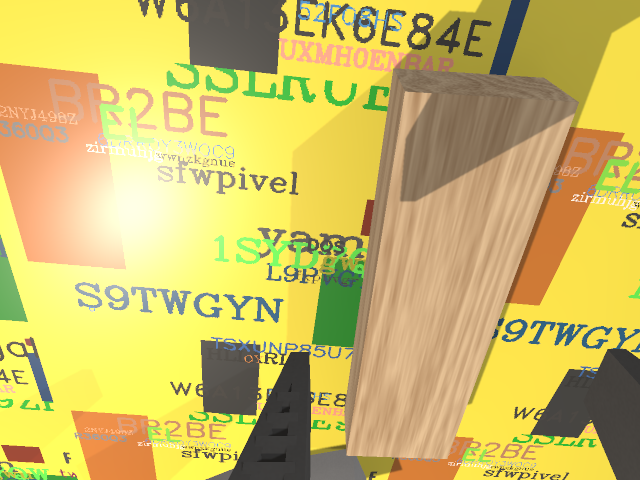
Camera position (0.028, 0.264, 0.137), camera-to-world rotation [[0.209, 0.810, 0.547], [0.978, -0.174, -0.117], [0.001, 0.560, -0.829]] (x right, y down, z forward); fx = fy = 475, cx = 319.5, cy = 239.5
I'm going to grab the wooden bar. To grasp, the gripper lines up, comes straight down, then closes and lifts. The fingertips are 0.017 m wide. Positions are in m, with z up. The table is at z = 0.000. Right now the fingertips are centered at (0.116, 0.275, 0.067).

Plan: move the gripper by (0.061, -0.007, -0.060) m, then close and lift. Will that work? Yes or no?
Yes

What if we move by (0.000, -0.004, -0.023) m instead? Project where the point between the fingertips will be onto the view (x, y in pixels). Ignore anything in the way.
(418, 309)

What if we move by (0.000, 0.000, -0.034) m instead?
(423, 280)

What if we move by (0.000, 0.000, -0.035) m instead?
(423, 278)

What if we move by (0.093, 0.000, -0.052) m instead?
(435, 421)

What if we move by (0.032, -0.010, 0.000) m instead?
(421, 462)
